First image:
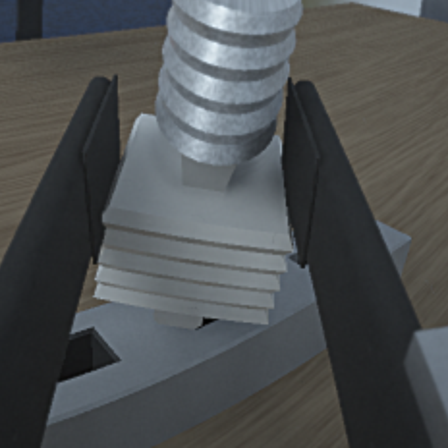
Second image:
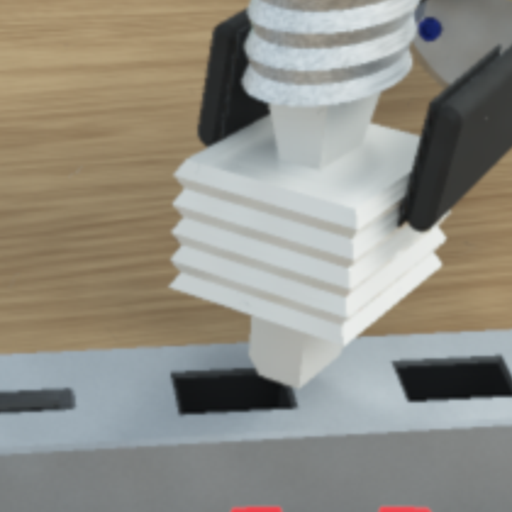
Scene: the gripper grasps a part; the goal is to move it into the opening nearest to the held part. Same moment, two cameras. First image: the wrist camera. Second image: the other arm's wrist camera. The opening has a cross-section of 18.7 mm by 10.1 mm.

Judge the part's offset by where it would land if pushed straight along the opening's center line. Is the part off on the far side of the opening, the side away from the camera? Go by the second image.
Yes
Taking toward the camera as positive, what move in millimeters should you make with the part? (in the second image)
3 mm
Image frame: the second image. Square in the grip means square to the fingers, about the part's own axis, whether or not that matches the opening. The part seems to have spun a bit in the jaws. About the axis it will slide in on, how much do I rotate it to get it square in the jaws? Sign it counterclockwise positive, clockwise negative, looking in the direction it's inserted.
3°
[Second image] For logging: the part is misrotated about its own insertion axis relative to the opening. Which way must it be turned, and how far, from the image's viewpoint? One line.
clockwise 49 degrees
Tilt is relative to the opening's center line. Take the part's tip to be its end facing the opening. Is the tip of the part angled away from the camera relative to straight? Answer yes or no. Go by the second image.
no
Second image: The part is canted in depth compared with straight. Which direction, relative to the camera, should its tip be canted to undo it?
Away from the camera
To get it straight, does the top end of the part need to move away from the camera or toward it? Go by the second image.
Toward
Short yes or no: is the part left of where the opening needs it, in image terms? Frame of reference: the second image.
No
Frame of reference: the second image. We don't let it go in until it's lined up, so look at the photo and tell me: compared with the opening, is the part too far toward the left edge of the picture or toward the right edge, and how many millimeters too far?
Toward the right edge, 11 mm
